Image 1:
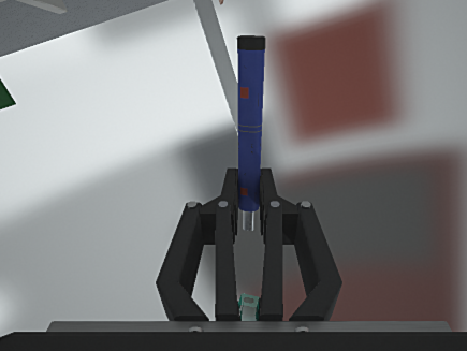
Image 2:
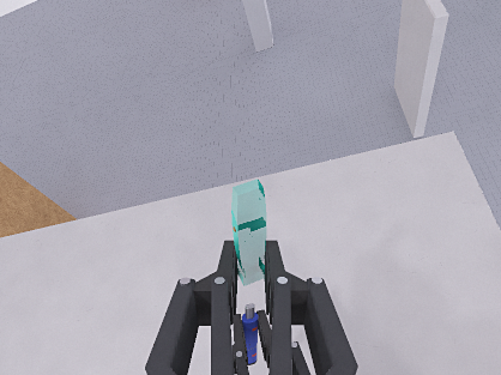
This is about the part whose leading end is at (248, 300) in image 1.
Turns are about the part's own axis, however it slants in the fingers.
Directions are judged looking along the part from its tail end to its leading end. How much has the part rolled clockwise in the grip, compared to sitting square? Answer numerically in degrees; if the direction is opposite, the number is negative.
-24
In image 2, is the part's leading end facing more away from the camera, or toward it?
away
